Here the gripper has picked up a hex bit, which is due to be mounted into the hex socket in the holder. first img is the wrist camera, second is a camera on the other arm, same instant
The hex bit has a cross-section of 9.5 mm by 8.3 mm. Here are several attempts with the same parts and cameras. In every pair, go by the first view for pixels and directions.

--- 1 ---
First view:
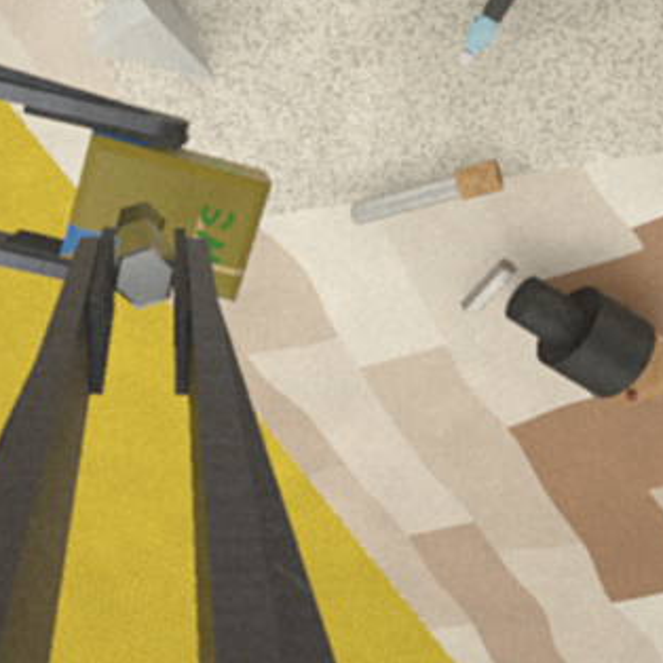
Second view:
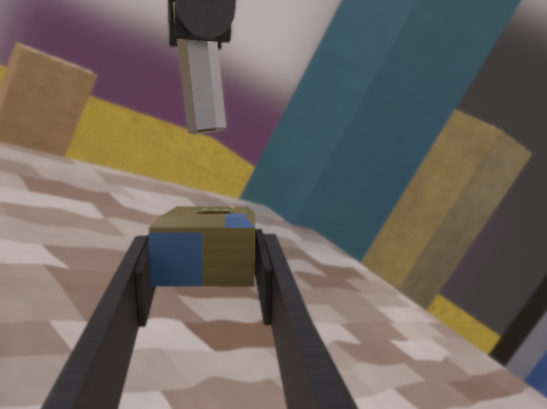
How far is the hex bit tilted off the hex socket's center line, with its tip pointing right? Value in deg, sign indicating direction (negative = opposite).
-2
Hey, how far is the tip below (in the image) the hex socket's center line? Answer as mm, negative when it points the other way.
-1.5
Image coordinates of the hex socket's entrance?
x=139, y=226

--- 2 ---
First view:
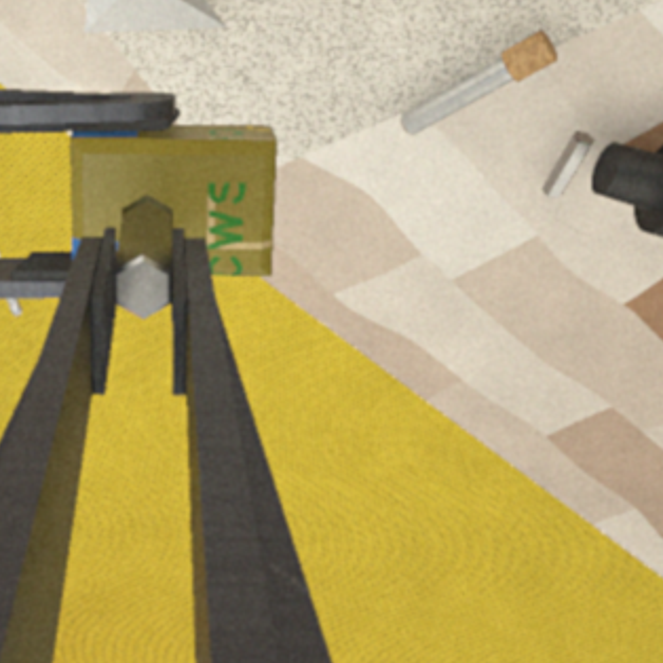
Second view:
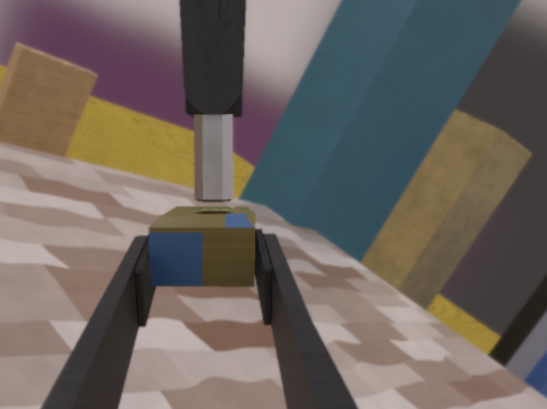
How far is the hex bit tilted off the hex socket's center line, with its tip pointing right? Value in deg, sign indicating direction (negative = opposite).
0
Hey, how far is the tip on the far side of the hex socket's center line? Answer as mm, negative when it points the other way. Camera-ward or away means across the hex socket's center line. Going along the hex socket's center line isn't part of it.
0.0
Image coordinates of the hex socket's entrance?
x=147, y=223

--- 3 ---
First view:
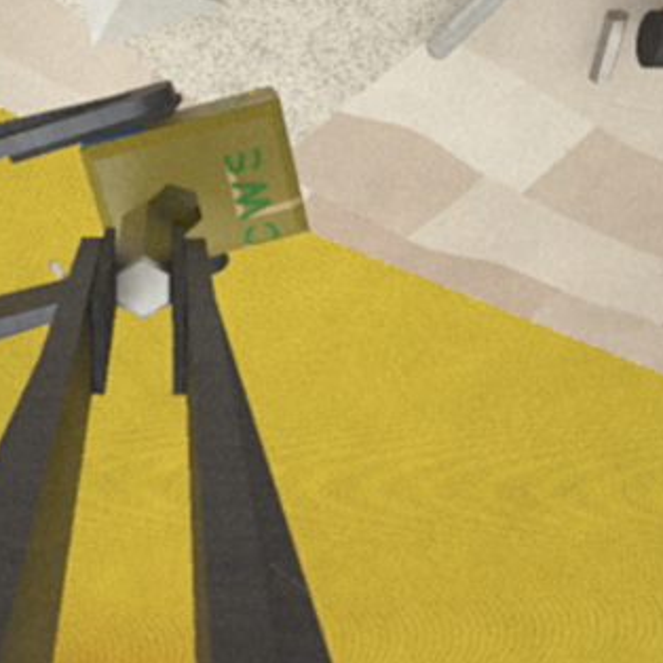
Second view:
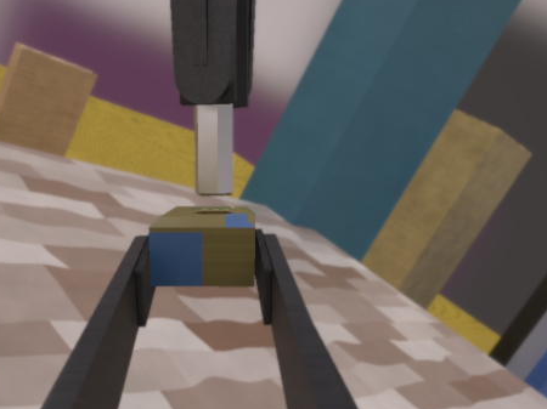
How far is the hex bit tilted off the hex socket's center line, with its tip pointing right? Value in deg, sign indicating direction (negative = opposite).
0
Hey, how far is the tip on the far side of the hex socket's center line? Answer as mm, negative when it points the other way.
1.8
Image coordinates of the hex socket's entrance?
x=174, y=211
